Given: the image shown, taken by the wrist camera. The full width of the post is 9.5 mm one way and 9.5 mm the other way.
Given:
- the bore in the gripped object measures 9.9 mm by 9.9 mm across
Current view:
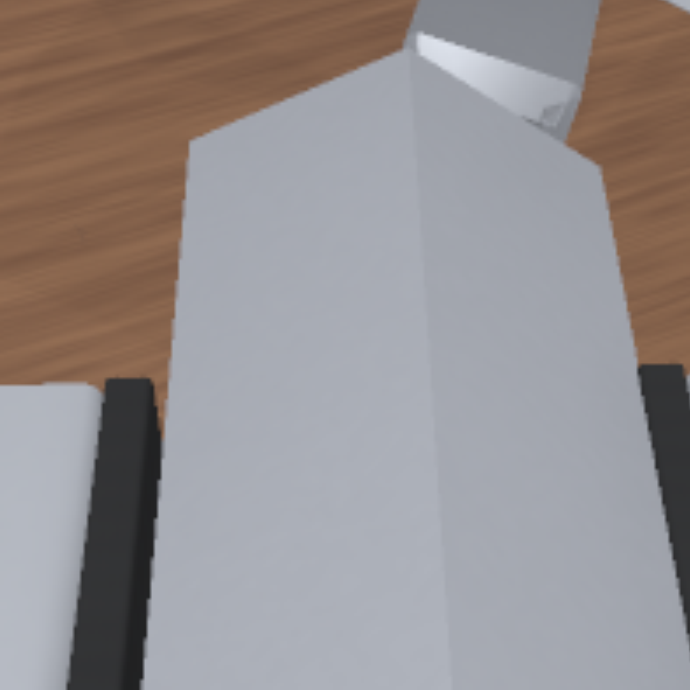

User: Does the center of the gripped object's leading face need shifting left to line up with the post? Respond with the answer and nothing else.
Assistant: No
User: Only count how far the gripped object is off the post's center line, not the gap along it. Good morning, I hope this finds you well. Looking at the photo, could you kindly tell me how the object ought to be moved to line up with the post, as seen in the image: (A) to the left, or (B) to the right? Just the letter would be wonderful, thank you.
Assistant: B
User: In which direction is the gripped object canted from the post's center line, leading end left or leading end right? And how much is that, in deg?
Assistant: Left, 12 degrees
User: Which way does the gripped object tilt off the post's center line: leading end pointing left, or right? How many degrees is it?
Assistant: Left, 12 degrees
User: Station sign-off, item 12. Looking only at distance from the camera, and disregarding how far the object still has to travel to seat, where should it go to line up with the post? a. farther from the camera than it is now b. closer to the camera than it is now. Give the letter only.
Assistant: b
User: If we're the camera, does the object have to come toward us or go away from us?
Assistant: toward us
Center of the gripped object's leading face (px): (388, 247)
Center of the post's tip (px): (467, 153)
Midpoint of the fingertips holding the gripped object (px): (397, 456)
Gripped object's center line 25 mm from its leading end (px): (404, 611)
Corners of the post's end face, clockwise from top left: (413, 65), (560, 113), (517, 235), (378, 190)
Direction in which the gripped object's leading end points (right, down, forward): [-0.05, -0.74, 0.67]
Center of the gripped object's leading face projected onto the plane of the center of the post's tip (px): (406, 191)
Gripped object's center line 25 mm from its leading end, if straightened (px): (278, 588)
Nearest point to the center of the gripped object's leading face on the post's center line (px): (451, 208)
